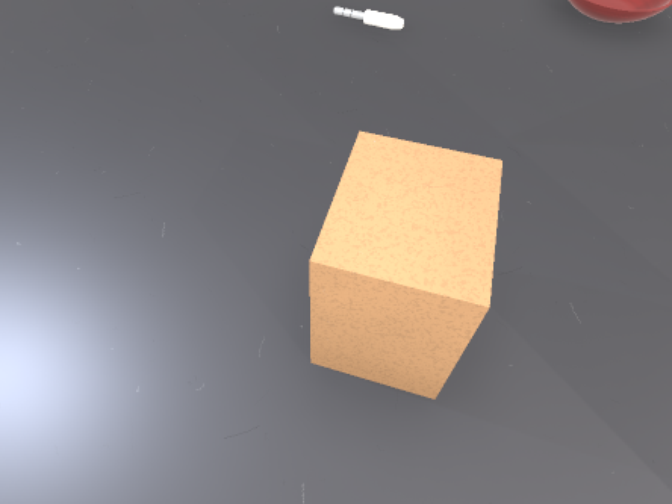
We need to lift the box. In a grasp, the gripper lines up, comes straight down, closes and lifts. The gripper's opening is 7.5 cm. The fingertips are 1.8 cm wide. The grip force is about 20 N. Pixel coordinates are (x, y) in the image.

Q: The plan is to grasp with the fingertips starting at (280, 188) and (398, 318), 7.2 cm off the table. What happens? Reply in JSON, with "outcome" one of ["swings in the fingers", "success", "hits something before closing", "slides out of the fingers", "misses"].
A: {"outcome": "hits something before closing"}
